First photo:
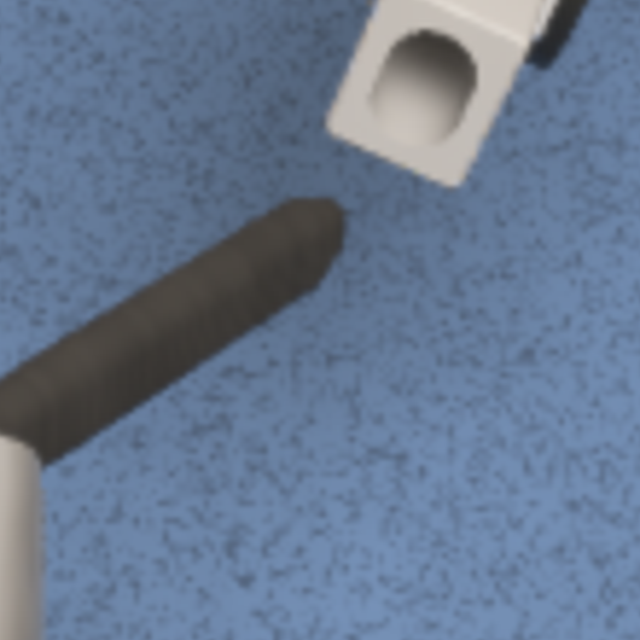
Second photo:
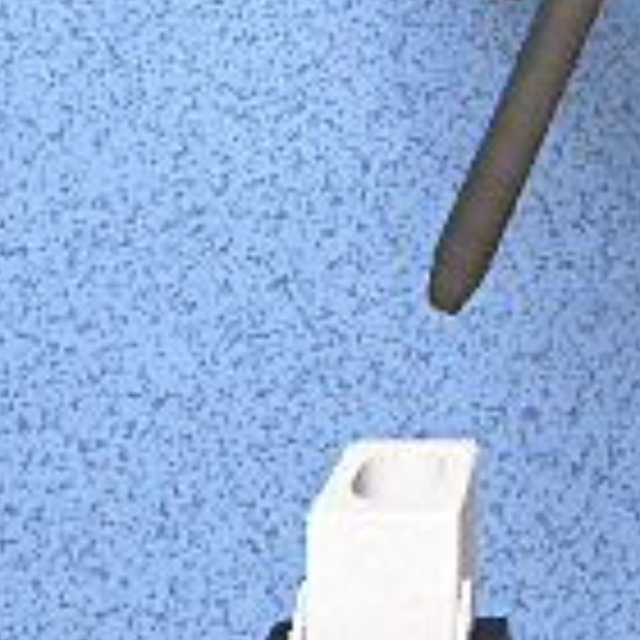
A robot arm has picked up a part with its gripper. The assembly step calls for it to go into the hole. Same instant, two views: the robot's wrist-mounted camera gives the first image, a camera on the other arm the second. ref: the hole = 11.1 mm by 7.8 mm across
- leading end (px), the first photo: (330, 225)
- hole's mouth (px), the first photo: (423, 89)
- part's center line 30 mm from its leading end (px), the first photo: (89, 380)
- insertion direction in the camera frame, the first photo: [0.22, -0.69, 0.69]
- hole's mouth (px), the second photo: (399, 474)
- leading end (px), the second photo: (441, 304)
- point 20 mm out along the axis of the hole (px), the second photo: (402, 245)
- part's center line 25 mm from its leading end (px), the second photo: (544, 63)
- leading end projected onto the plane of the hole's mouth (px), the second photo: (440, 443)
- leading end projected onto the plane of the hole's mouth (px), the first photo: (365, 140)
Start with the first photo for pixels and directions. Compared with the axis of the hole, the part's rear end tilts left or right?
left
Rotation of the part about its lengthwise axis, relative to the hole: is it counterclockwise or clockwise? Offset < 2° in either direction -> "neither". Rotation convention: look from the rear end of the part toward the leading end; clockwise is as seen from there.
counterclockwise
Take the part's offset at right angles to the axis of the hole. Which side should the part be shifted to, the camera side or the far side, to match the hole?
The camera side, 6.7 mm.
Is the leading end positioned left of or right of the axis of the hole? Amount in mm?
left, 3.0 mm
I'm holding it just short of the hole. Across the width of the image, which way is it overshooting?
To the left.
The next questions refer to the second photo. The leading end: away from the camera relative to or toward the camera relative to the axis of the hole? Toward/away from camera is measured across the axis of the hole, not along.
away
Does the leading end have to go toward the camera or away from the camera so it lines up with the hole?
toward
